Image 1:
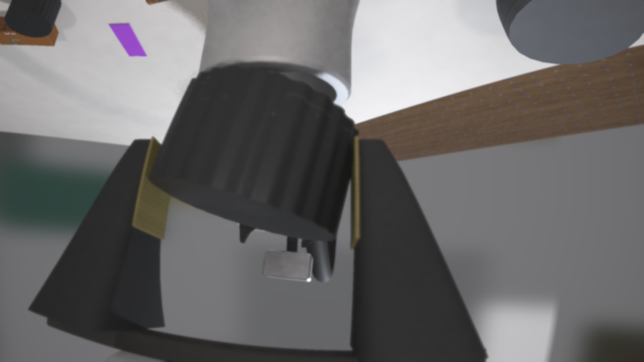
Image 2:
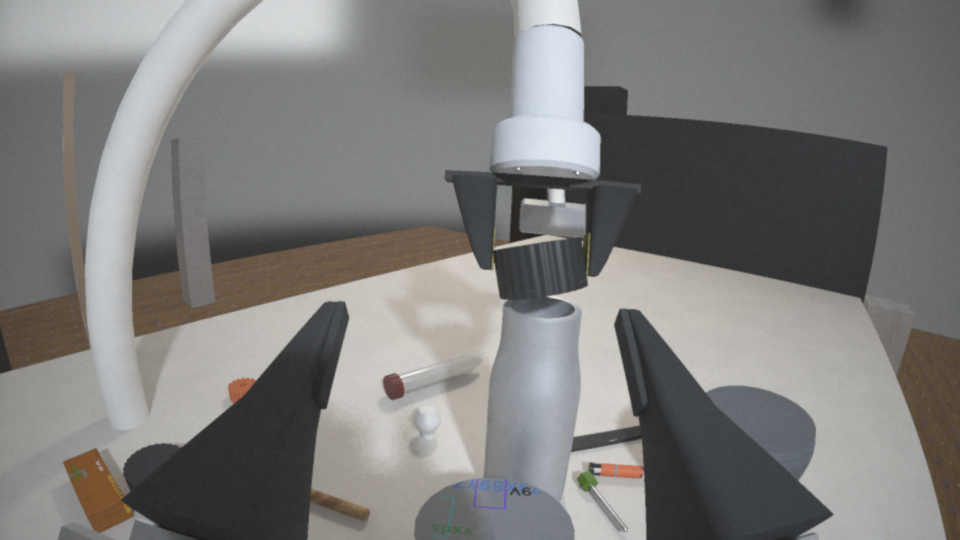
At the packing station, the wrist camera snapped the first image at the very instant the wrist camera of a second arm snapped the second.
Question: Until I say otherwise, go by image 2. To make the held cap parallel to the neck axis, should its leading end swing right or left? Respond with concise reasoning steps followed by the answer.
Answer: Leading end at [543, 291]
20 mm back along its center line: [539, 258]
If it were straight, that would be at [546, 259]
The difference has a component of 7.5 px left
At about 1.66 px/mm, that's 7.5 / 1.66 = 4.5 mm
Its back end leans asin(4.5 / 20) = 13° that way, so its leading end points right
Final answer: Left
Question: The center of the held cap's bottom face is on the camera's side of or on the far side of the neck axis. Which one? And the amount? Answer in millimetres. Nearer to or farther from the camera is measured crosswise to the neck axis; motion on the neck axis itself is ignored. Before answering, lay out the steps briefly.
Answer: Image 2: leading end at [543, 291], neck at [542, 306]
Image 1: leading end at [270, 121], neck at [273, 94]
Let g be the gap along the axis, d the offset away from image 2's camera, and s the offset to the right in image 2
s ≈ -0.1 mm
In image 2 it looks 9.4 mm out along the axis: 0.94 g + 0.33 d = 9.4
In image 1 it looks 8.3 mm out along the axis: 0.93 g - 0.36 d - 0.03 s = 8.3
Solving: g = 9.5 mm, d = 1.5 mm
Final answer: Far side, 1.5 mm
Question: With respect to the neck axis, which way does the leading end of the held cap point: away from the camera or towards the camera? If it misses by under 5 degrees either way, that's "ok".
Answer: Towards
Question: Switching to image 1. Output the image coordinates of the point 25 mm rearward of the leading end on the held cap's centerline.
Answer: [244, 199]
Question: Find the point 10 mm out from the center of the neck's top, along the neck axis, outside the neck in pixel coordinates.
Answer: [271, 124]
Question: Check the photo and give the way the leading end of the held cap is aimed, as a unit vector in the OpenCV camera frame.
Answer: [0.25, -0.92, 0.29]
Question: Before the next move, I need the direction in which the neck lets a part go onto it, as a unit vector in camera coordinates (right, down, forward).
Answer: [0.04, -0.99, 0.11]
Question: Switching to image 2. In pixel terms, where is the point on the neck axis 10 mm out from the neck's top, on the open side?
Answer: [544, 291]
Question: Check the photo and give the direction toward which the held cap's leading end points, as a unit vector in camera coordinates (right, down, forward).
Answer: [0.16, 0.99, 0.05]
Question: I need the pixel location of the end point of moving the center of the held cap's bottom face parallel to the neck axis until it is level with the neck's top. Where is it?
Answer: [542, 305]
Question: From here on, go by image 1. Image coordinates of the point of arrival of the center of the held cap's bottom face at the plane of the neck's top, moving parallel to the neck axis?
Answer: [273, 92]
